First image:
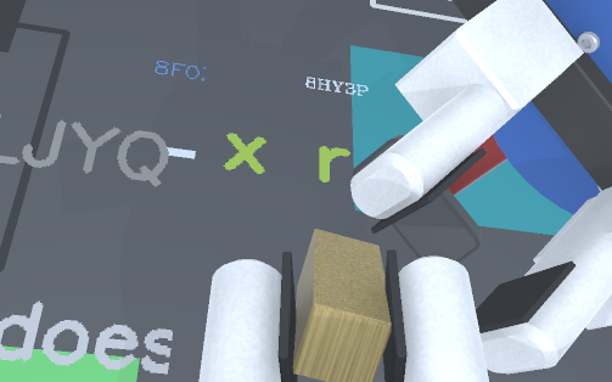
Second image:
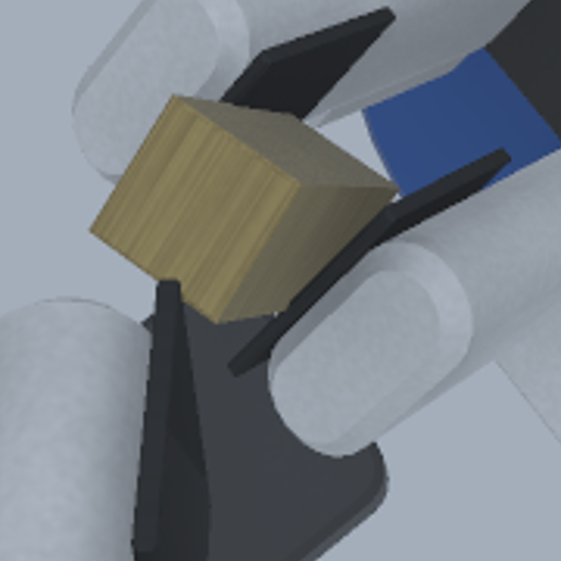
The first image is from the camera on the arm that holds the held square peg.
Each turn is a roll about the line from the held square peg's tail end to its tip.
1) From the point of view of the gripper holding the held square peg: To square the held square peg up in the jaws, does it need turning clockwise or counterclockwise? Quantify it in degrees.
17 degrees counterclockwise

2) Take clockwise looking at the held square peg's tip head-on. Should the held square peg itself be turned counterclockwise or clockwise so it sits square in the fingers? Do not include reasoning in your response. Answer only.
clockwise
